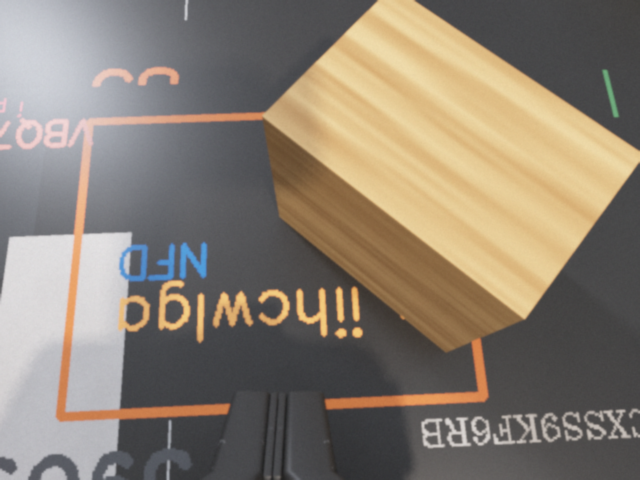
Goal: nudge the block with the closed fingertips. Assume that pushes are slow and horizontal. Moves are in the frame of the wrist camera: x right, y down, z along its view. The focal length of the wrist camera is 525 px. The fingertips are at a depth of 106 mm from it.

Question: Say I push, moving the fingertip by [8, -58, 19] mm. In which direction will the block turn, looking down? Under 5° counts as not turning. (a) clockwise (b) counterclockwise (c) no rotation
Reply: a

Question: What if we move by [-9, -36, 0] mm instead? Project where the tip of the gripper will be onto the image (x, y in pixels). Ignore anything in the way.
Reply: [234, 247]

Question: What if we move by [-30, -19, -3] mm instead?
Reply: [124, 337]
